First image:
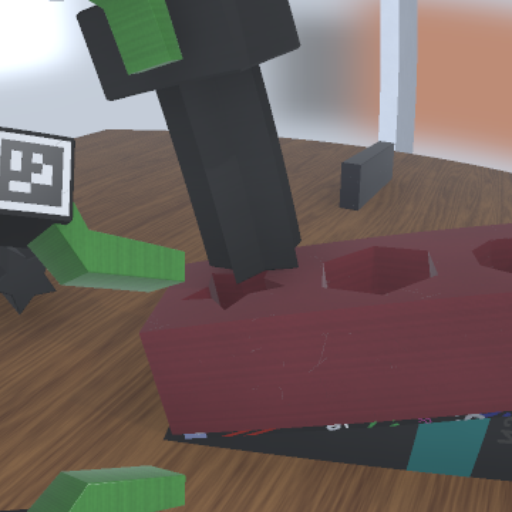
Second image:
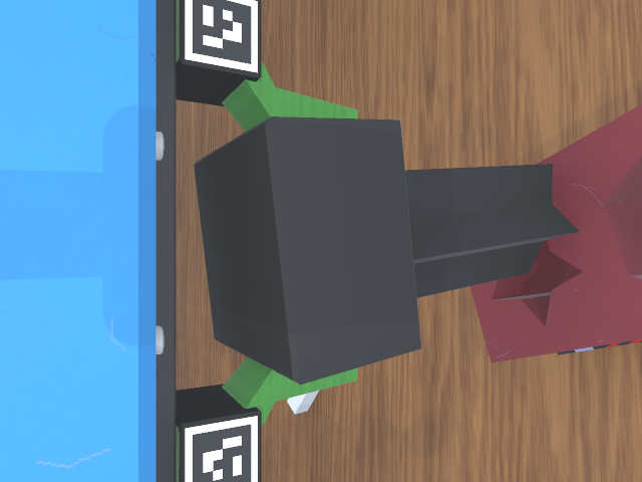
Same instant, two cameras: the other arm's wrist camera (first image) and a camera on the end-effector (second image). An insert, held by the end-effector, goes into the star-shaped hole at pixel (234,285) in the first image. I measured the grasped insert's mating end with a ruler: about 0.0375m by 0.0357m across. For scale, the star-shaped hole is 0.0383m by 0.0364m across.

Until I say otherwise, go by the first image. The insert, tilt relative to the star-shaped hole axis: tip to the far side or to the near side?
Far side
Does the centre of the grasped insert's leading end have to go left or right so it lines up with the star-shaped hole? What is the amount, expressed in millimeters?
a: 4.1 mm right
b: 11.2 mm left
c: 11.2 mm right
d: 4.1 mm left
b
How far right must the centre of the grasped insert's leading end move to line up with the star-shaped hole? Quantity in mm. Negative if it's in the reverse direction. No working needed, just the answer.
-11.2
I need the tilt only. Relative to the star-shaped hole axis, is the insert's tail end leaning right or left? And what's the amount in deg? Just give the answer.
Left, 0.9°
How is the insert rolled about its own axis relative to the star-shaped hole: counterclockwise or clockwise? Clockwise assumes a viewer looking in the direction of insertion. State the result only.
Clockwise
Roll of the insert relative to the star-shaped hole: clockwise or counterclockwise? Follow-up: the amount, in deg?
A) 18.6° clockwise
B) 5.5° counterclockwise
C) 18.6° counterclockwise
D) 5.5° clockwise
A
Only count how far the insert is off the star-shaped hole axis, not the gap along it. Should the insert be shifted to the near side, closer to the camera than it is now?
Yes
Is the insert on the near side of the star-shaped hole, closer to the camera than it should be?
No
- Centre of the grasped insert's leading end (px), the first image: (259, 260)
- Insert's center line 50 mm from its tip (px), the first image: (226, 134)
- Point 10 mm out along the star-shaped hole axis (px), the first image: (228, 260)
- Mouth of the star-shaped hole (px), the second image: (527, 270)
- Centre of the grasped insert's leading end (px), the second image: (526, 215)
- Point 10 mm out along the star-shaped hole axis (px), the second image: (507, 271)
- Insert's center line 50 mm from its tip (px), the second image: (416, 229)
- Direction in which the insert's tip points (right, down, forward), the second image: [0.86, -0.12, 0.50]
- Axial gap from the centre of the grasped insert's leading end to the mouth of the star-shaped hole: 2.0 mm
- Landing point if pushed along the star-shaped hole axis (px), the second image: (529, 215)
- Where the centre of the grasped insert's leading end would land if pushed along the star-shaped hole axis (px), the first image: (260, 265)
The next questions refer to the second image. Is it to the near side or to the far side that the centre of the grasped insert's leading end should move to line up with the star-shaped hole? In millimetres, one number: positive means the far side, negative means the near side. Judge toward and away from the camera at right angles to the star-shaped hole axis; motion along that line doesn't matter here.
+2.1
